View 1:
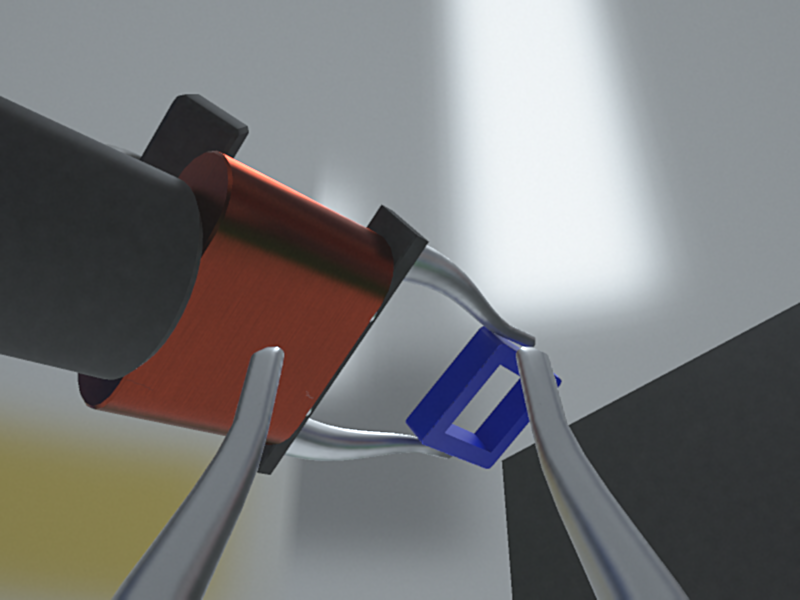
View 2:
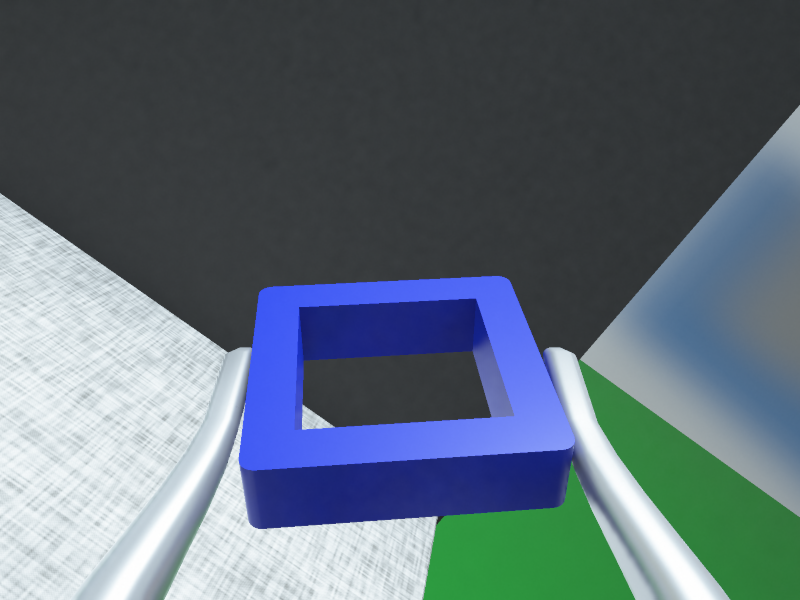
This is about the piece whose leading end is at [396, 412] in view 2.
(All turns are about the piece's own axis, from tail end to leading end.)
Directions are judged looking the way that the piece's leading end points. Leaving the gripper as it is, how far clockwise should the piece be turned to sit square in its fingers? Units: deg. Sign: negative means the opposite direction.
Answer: 5
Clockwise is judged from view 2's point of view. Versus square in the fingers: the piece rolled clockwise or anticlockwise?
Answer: anticlockwise
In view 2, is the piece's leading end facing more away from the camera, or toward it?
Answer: away
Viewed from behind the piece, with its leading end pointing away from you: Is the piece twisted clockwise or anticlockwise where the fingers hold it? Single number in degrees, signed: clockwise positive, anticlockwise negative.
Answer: -5
